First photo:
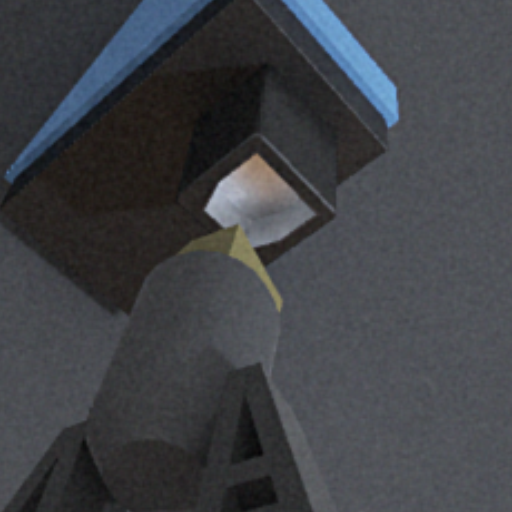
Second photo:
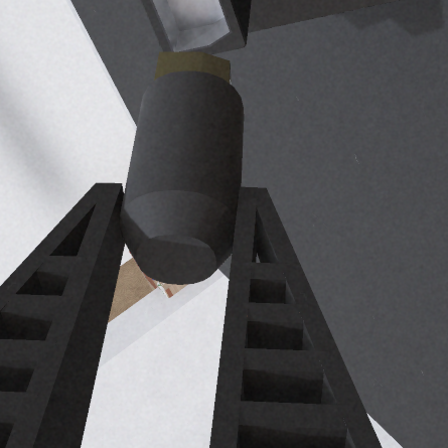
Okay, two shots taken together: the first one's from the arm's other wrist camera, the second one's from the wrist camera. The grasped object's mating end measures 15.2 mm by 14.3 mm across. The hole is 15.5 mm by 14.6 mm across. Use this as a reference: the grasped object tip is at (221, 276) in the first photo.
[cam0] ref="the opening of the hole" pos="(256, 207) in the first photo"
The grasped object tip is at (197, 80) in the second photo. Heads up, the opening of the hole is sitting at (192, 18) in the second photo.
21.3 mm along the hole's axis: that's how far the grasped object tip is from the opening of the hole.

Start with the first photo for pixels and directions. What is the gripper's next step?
Swing the grasped object's rear end 4 degrees to the right and 3 degrees away from the viewer, pivoting on its leading end. Turn it 15 degrees anticlockwise, as seen from its rear end. Move the grasped object 4 mm to the right. Then guide it straight in.
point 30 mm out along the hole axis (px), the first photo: (241, 313)
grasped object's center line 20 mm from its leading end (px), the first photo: (198, 351)
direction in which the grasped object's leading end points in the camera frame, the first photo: [0.11, -0.61, 0.79]
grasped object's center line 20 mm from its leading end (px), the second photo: (189, 147)
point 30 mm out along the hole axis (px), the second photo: (174, 96)
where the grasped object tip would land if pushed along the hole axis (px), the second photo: (207, 26)
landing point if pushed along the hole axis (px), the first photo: (233, 204)
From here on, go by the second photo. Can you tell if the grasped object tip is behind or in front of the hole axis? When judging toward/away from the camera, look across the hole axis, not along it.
behind
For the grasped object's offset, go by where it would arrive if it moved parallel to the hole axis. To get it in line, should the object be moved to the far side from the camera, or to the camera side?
To the camera side, 1 mm.
